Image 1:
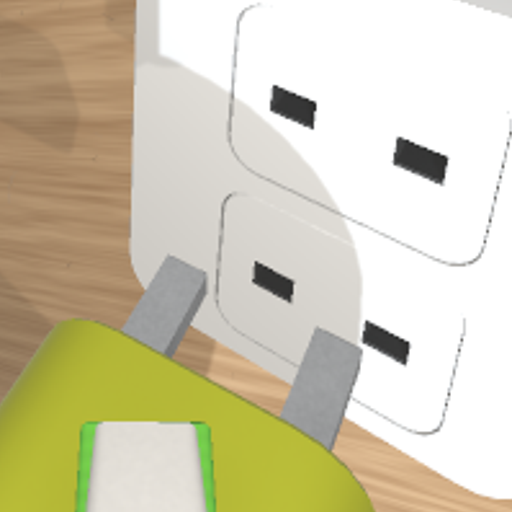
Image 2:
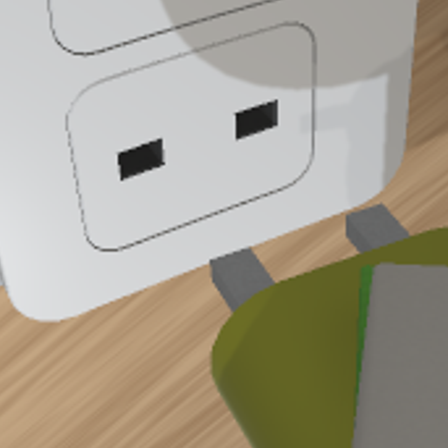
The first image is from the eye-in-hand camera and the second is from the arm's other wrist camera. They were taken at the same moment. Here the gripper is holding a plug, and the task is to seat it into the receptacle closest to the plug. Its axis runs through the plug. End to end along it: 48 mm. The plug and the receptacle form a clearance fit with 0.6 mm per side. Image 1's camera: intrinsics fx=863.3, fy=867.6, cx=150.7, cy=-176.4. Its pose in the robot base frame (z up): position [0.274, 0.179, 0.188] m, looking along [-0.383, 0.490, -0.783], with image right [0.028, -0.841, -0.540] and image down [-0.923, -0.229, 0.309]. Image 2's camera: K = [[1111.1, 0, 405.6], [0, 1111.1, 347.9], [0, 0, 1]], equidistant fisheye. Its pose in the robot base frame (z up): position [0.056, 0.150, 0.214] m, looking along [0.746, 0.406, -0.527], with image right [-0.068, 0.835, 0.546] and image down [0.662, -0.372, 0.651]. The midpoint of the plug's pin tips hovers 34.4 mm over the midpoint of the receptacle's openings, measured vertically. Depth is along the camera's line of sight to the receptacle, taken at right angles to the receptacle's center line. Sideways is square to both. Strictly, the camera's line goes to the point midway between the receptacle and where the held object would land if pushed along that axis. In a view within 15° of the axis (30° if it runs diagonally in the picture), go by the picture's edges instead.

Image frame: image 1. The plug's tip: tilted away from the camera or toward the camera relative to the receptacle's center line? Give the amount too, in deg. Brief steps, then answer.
If it were straight, the plug would be seen about 54° from end-on
It's seen about 56° from end-on
Its tail end leans 56 - 54 = 2° away from the camera, so its tip points toward the camera
Answer: Toward, 2 degrees
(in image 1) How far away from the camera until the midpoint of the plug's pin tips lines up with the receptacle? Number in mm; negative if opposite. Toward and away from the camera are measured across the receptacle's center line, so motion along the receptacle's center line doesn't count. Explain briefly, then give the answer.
Image 1: tip at (260,306), receptacle at (354,132)
Image 2: tip at (296,238), receptacle at (199,139)
Let g be the gap along the axis, d the offset away from image 1's camera, and s the offset to the right in image 1
s ≈ 1.2 mm
In image 1 it looks 26.3 mm out along the axis: 0.68 g + 0.74 d = 26.3
In image 2 it looks 20.7 mm out along the axis: 0.68 g - 0.53 d - 0.5 s = 20.7
Solving: g = 34.4 mm, d = 3.9 mm
Answer: -3.9
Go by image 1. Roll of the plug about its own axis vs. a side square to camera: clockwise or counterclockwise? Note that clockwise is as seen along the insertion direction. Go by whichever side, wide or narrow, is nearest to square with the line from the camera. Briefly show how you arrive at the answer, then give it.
Across its tip, its midline runs from (169,261) to (362,356)
Square to the camera, that would run from (171,247) to (357,371)
So it's rolled about 13° counterclockwise
Answer: Counterclockwise
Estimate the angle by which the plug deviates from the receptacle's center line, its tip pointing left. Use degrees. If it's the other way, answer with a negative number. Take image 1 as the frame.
+4
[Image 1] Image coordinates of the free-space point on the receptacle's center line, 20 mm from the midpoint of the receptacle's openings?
(305,212)
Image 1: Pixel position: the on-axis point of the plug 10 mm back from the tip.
(230,371)
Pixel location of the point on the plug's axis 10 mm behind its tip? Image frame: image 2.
(327,278)
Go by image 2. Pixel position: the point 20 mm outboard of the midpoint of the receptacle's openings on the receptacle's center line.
(253,205)
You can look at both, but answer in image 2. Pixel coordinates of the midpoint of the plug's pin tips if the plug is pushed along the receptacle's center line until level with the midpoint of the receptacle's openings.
(198,119)
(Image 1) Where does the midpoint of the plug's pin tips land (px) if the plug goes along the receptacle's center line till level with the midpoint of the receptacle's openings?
(351,153)
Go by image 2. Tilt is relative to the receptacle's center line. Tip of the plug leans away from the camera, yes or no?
Yes
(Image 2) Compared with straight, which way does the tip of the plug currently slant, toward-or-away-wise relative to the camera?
Away from the camera
